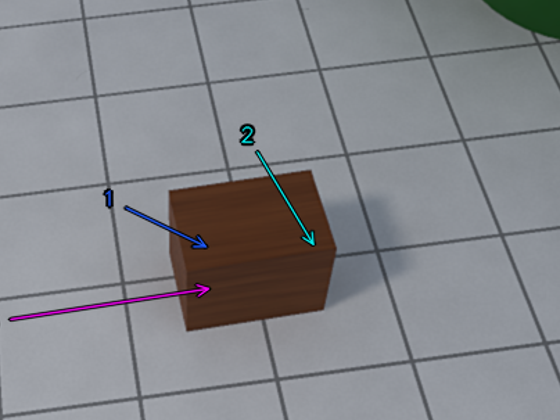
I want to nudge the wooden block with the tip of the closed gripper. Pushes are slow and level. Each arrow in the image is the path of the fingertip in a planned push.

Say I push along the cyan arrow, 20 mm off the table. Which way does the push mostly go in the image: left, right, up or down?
down

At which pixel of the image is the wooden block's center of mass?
[247, 251]

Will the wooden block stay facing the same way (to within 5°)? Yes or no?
No
